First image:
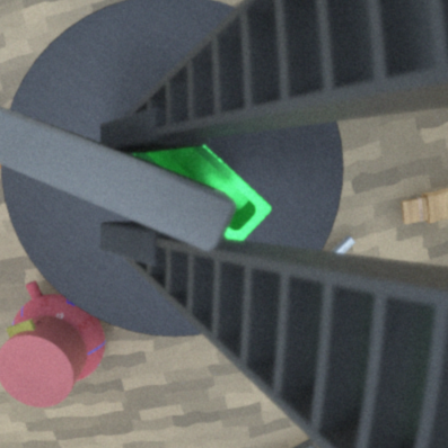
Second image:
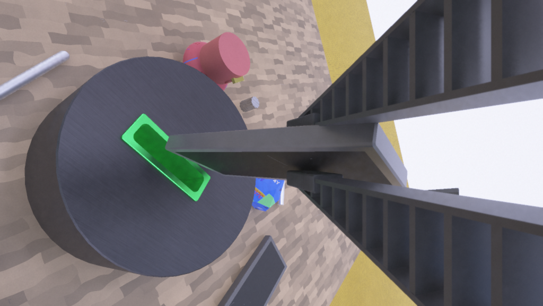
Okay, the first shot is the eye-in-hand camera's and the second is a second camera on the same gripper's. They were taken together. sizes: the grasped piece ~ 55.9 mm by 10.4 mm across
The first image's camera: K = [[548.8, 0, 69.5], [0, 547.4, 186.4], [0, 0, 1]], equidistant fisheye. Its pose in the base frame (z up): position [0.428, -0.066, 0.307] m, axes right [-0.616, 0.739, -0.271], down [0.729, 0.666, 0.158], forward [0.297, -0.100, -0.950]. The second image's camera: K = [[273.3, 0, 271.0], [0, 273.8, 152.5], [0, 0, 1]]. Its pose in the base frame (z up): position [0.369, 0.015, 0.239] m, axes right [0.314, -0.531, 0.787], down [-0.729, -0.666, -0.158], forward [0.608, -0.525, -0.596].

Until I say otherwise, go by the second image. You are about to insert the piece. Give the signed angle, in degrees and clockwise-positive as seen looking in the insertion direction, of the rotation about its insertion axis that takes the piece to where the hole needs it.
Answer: +20.4°
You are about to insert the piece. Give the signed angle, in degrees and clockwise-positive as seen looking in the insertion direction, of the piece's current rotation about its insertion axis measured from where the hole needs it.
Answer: -20.4°
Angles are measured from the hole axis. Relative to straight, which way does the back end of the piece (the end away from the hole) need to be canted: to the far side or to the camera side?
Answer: Far side
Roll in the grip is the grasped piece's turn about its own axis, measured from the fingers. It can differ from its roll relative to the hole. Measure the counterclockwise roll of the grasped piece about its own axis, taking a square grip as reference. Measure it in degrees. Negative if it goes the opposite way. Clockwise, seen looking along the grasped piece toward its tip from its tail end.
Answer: -22.0
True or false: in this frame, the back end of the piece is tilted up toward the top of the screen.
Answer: False
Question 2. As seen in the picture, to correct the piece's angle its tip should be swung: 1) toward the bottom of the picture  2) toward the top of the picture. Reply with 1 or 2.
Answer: 1
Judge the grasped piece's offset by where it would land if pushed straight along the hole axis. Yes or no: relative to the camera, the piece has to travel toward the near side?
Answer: Yes
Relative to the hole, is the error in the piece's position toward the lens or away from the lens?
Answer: Away from the lens
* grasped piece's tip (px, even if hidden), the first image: (161, 179)
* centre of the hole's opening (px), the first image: (197, 175)
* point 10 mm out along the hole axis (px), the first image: (196, 179)
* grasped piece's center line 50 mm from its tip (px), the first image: (145, 177)
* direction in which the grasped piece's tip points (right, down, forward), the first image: [0.27, 0.00, 0.96]
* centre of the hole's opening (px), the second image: (172, 159)
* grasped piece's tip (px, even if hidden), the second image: (199, 157)
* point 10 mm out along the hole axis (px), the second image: (180, 157)
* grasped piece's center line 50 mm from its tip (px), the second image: (251, 158)
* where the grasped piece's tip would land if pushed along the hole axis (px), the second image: (189, 159)
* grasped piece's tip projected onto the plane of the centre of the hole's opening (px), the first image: (164, 175)
